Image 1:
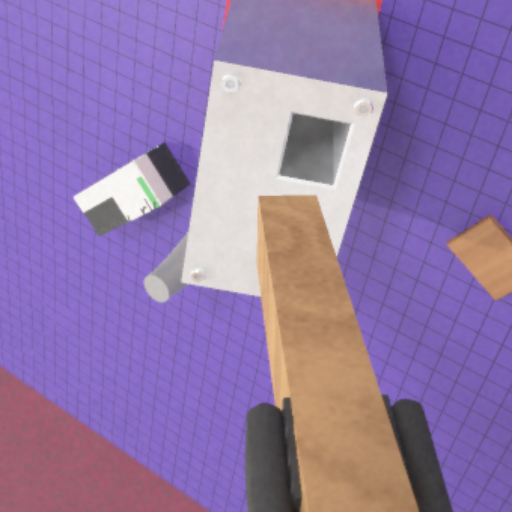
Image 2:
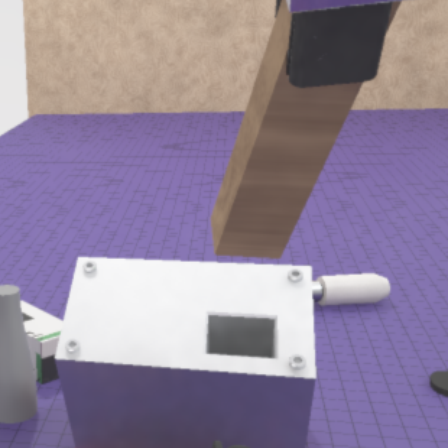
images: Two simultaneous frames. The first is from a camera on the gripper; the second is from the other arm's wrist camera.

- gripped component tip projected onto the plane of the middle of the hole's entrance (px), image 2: (241, 319)

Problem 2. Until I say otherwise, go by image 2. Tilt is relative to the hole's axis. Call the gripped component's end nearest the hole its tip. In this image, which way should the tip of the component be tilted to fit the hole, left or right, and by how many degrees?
Right, 12 degrees
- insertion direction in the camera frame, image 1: [0.08, -0.60, 0.80]
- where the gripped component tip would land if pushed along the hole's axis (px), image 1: (292, 147)
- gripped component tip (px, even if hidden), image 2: (244, 238)

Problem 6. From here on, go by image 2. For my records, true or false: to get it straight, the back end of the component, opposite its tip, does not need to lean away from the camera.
False

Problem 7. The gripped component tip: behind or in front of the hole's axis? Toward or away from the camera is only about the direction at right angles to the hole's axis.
behind

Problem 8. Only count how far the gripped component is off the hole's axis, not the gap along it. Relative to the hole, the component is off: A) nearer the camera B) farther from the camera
B
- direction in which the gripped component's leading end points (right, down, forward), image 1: [-0.06, -0.43, 0.90]
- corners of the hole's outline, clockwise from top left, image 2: (208, 313), (275, 317), (275, 356), (205, 352)

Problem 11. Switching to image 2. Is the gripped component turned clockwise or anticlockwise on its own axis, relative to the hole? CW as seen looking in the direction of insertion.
anticlockwise
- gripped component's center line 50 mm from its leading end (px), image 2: (290, 122)
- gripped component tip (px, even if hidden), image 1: (285, 229)
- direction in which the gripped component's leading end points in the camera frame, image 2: [-0.01, 0.60, 0.80]
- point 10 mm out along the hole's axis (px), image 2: (241, 315)
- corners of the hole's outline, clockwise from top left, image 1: (293, 114), (351, 125), (333, 187), (278, 176)
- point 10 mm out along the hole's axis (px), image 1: (313, 170)
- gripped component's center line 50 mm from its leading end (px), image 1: (311, 347)
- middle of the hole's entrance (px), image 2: (240, 334)
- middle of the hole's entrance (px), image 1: (313, 151)

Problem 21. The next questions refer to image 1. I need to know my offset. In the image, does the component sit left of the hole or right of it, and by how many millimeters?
Left of it, 6.6 mm

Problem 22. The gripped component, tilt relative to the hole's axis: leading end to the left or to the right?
left

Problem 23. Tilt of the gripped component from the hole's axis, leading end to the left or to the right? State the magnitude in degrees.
left, 8 degrees
